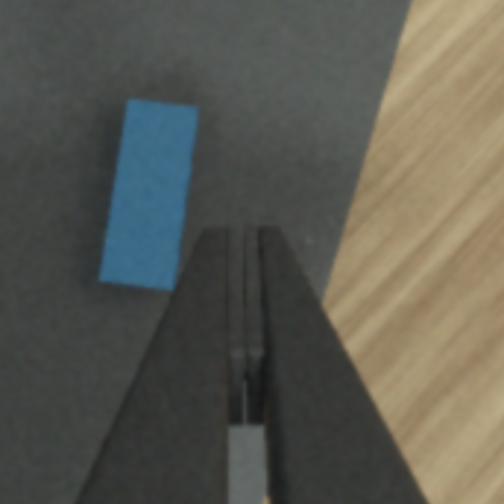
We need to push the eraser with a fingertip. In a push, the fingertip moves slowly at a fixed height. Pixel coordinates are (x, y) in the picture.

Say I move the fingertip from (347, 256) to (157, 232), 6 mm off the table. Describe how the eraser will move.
It slides, and turns clockwise by about 25° (seen from above).
